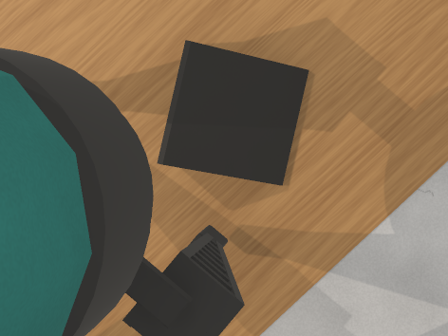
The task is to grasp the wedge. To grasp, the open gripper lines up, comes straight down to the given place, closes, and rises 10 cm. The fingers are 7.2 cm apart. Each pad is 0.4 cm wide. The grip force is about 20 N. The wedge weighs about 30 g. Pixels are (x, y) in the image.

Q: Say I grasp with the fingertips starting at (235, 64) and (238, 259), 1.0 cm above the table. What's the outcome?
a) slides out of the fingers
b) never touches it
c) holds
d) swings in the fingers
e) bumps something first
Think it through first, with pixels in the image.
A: Way in: a finger hits the wedge at (223, 49).
Answer: e
